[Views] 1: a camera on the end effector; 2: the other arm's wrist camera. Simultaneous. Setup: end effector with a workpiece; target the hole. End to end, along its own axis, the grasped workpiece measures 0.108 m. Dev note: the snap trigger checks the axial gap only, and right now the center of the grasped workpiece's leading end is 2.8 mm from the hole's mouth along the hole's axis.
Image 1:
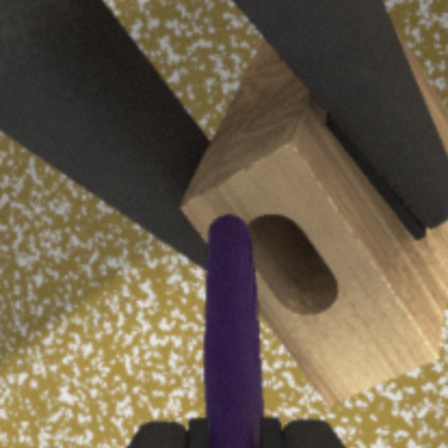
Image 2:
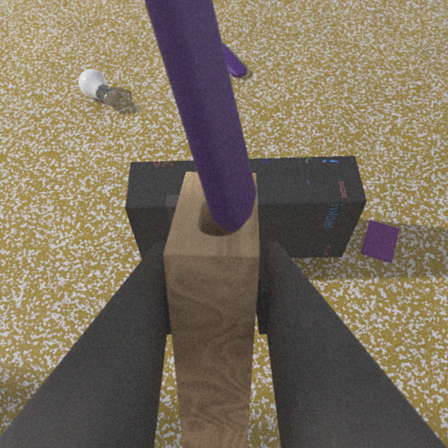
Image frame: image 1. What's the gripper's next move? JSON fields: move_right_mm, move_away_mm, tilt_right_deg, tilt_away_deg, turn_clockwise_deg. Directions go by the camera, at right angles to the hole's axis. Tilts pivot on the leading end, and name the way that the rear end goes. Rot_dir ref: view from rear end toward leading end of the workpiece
{"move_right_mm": 8.2, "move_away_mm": 0.9, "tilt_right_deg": -9, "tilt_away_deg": 11, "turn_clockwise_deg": -27}
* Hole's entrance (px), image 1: (290, 266)
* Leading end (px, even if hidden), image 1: (232, 250)
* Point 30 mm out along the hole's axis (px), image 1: (249, 393)
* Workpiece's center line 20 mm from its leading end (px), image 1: (233, 313)
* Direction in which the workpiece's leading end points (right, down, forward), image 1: [0.01, -0.53, 0.85]
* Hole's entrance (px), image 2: (219, 215)
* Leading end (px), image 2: (239, 221)
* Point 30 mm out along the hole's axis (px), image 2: (219, 72)
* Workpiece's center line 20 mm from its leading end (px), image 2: (214, 127)
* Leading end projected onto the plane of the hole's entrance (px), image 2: (238, 232)
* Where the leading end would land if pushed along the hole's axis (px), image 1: (236, 240)
